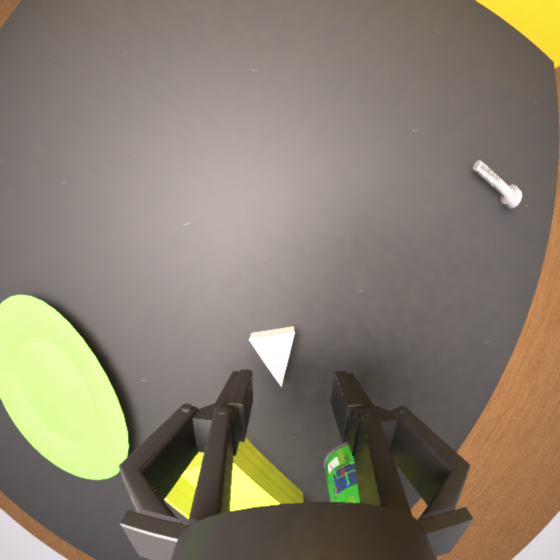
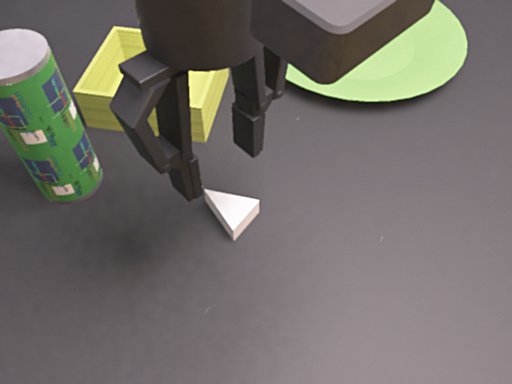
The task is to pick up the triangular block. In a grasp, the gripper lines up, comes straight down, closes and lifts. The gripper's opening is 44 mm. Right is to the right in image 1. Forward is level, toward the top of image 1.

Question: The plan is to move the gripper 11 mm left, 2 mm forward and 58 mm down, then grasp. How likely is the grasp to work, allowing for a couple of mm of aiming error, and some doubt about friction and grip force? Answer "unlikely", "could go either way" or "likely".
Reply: unlikely
